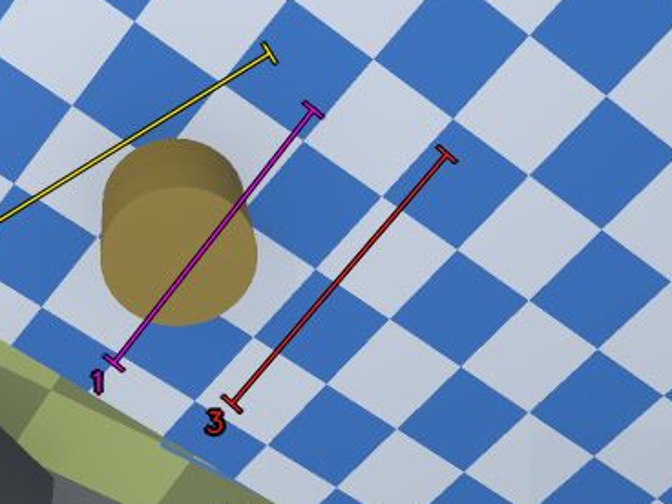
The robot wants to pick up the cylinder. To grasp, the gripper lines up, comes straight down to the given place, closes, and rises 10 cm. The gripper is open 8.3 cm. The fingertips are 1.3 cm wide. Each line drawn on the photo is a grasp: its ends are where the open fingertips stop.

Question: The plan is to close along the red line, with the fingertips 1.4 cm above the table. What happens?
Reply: The fingers miss it, and close on air.
